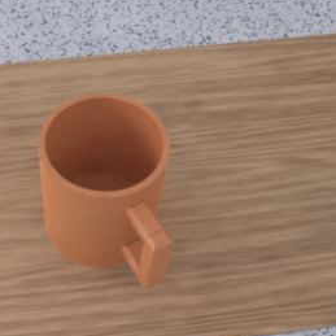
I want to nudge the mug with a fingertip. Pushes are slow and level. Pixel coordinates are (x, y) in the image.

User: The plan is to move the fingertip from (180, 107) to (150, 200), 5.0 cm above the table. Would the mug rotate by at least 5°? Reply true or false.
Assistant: true
